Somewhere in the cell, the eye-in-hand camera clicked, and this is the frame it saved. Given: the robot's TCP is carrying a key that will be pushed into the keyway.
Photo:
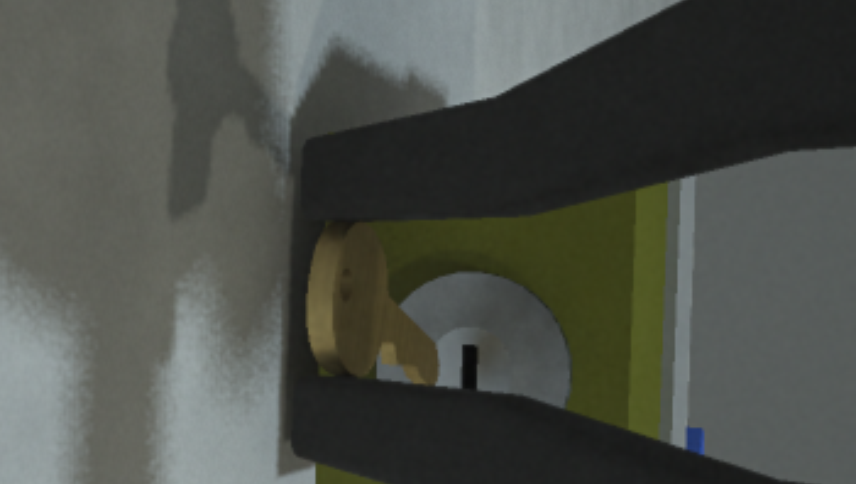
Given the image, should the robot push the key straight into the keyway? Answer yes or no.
No. Swing the key's tail end 17° toward the bottom of the picture and 3° further from the camera, pivoting on its tip. Shift the key 3 mm nearer to the camera. Then push it straight in.
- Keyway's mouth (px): (469, 370)
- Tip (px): (431, 373)
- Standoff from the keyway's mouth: 10 mm
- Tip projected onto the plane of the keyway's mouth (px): (450, 370)
